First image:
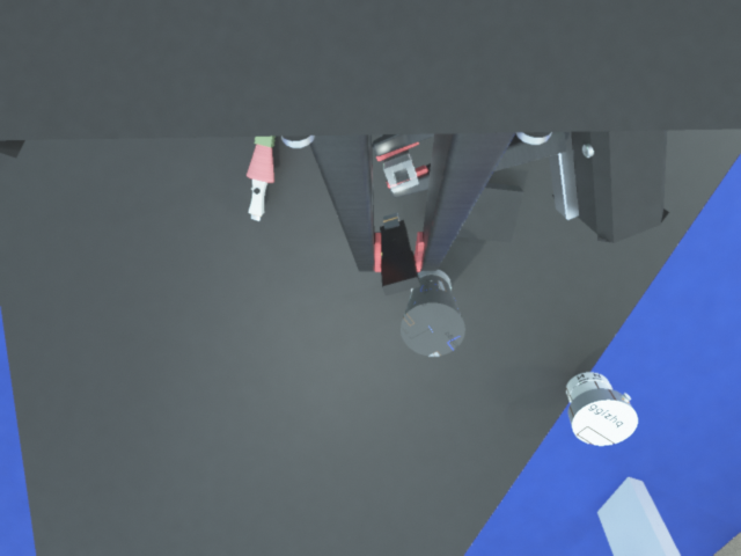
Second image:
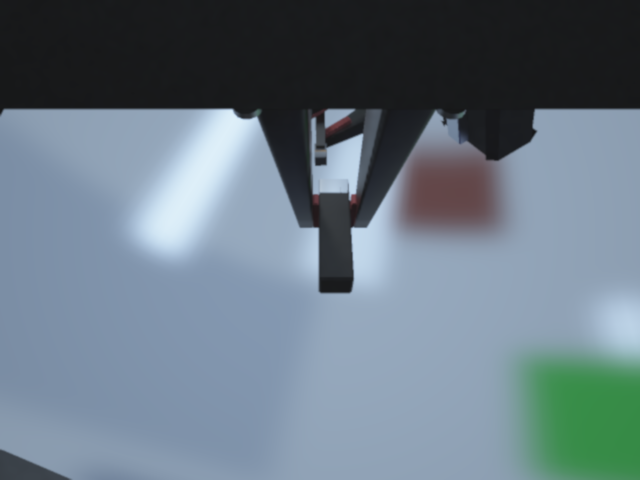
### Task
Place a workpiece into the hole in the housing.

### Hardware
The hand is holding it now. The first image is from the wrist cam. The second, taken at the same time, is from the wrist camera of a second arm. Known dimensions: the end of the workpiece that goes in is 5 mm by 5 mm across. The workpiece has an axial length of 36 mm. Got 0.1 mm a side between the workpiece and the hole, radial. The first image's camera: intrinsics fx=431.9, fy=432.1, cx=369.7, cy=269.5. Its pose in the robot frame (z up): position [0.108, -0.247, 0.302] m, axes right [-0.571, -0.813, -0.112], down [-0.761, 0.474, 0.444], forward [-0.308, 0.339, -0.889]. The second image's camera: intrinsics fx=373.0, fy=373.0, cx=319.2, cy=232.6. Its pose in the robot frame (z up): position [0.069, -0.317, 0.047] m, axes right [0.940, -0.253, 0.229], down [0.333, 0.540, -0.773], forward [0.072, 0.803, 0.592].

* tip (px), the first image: [392, 220]
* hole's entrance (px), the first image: [401, 176]
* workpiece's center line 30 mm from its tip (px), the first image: [399, 273]
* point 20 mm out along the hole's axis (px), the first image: [406, 202]
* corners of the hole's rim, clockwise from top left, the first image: [392, 173], [406, 168], [410, 180], [397, 185]
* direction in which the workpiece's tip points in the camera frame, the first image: [-0.03, -0.61, 0.79]
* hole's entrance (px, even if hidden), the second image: [333, 188]
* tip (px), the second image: [320, 161]
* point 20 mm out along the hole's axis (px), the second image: [332, 149]
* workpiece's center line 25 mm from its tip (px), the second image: [320, 120]
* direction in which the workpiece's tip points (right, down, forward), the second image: [0.00, 0.83, -0.56]
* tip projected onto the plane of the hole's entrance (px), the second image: [320, 200]
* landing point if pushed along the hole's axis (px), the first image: [388, 192]
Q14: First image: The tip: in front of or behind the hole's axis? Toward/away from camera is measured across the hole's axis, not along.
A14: behind
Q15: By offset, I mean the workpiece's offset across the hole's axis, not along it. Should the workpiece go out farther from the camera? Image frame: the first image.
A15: No
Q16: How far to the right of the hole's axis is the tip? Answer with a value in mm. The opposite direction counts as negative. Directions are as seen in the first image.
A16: -5.7
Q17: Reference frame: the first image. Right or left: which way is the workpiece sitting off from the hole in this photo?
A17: left
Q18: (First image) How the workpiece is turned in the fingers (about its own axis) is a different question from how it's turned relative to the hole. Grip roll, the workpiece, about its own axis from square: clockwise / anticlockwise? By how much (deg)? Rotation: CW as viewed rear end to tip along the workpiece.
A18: anticlockwise, 17°
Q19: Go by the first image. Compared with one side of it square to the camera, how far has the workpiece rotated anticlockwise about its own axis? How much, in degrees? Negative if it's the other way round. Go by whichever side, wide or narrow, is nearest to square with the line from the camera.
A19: 10
